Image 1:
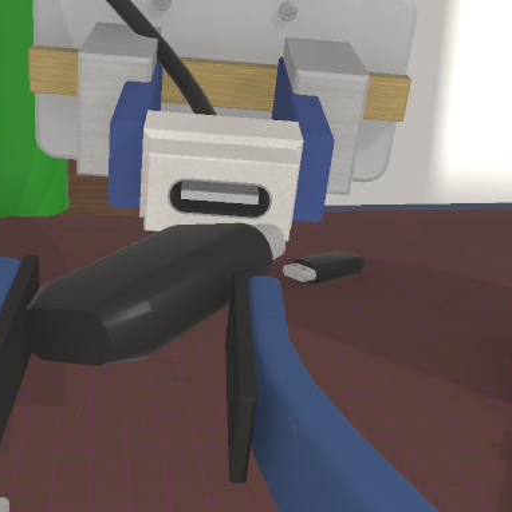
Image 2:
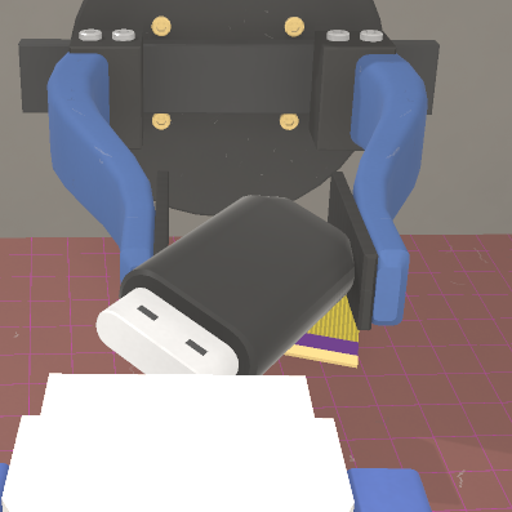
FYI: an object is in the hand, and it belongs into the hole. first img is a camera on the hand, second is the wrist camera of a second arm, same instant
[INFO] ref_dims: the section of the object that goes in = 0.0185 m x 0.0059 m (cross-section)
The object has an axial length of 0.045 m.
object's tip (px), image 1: (240,241)
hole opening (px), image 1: (219,198)
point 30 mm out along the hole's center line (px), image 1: (221,269)
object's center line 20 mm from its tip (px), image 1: (172,278)
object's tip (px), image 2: (149,358)
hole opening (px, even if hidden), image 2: (176,431)
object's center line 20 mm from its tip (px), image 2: (229,295)
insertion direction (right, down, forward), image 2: [-0.02, 0.40, -0.92]
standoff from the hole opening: 16.5 mm
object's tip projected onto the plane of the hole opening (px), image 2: (146,437)
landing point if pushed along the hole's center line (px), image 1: (237,204)
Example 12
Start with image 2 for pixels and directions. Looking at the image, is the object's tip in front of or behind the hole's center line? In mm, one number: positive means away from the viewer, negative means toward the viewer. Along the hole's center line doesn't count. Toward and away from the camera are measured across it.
1.0
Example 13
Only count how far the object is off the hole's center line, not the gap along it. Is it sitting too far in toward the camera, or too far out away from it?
Too far out away from it
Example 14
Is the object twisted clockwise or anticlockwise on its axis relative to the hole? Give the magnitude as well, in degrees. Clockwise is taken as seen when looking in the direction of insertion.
anticlockwise, 19°
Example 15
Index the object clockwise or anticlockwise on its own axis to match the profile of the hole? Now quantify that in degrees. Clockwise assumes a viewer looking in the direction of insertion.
clockwise, 19°
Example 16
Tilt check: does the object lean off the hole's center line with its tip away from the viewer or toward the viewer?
away
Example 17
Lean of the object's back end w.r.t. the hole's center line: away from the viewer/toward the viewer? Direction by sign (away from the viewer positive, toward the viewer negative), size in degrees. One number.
-2
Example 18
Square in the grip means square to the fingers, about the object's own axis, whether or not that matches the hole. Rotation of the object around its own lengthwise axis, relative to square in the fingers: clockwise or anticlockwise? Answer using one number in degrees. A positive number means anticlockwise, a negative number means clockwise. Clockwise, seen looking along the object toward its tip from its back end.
18
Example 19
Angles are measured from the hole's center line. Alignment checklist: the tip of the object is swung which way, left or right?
left
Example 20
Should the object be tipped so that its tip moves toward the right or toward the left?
Its tip should move toward the right.
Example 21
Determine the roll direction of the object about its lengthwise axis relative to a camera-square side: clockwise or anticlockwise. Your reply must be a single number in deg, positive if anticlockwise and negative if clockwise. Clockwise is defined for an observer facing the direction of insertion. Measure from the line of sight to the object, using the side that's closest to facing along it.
-23
